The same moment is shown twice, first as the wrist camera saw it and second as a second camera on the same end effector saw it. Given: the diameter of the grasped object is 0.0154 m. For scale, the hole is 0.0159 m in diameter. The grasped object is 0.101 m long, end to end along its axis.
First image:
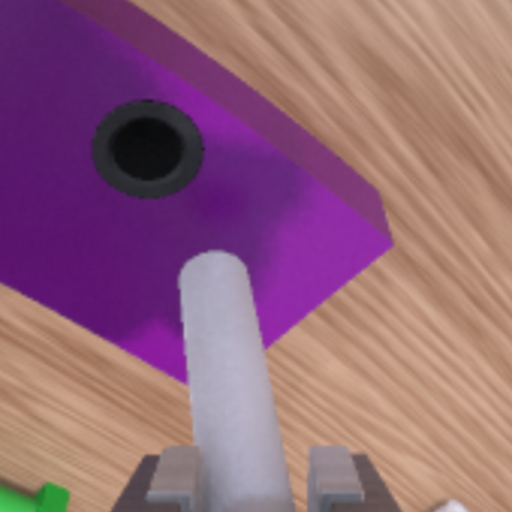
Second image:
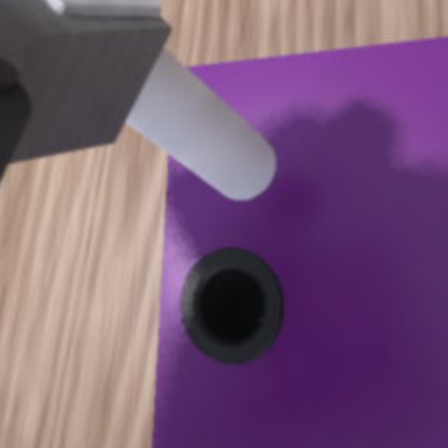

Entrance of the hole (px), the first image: (146, 152)
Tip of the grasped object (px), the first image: (213, 279)
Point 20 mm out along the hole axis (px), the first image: (135, 194)
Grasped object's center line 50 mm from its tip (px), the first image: (238, 446)
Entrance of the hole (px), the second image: (229, 303)
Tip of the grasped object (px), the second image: (243, 166)
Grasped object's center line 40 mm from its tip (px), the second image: (153, 92)
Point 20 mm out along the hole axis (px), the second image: (194, 291)
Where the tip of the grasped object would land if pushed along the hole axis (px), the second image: (267, 184)
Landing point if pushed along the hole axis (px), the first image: (216, 241)

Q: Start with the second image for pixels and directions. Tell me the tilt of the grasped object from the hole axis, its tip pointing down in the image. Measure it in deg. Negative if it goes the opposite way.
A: 3

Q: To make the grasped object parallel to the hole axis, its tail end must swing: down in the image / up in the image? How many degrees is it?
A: Down, 3 deg

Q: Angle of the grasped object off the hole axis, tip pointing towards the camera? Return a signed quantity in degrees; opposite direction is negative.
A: 6

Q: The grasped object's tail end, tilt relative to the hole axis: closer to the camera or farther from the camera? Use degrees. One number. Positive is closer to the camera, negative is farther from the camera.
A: -6

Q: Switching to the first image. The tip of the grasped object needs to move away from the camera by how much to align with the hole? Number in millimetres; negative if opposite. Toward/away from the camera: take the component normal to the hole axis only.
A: -21.7
